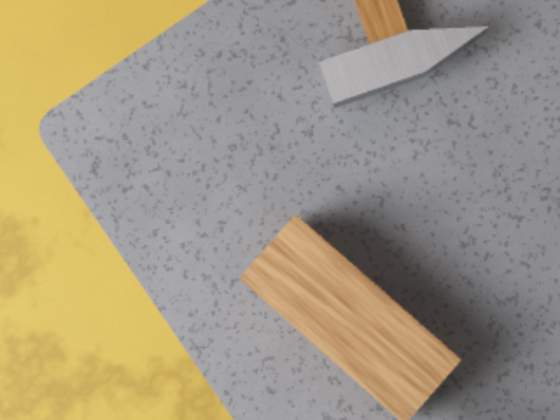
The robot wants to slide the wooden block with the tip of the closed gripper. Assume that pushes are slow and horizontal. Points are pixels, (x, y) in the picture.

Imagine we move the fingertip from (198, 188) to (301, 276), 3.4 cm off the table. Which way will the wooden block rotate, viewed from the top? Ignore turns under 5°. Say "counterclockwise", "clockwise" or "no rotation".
no rotation
